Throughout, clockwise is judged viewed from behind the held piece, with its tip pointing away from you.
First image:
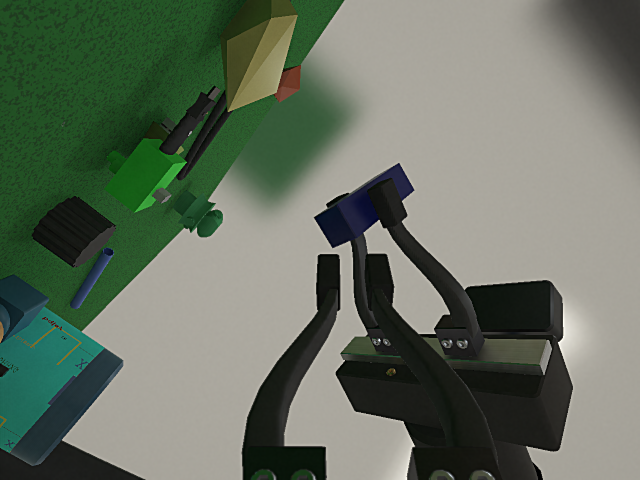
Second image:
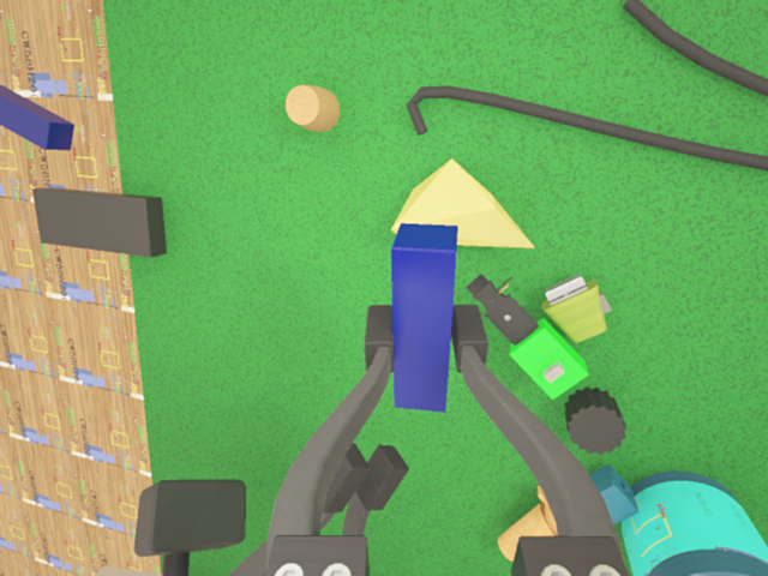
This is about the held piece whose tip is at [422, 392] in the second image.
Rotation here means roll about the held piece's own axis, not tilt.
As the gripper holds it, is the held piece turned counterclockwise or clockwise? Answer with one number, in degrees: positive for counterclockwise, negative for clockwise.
-8
